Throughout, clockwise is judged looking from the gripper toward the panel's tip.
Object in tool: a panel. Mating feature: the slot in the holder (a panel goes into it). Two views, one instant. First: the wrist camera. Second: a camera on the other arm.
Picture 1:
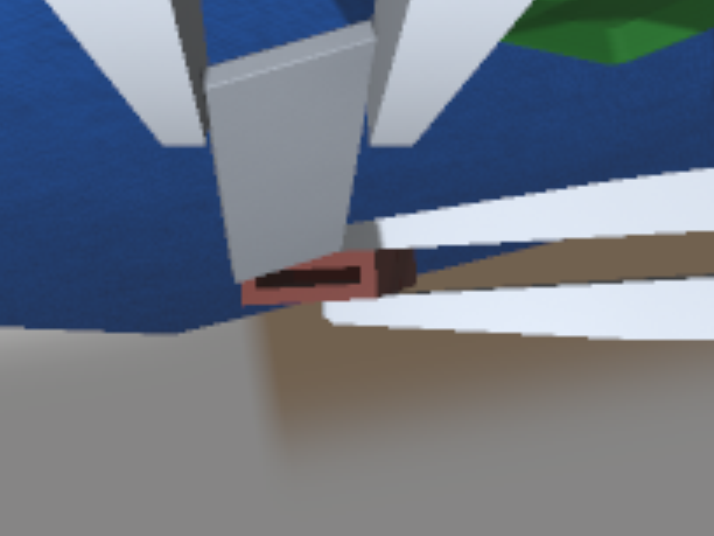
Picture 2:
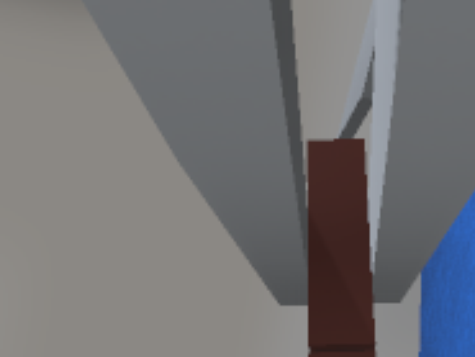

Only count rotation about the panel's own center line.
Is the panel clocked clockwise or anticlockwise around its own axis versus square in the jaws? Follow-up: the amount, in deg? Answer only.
anticlockwise, 18 degrees
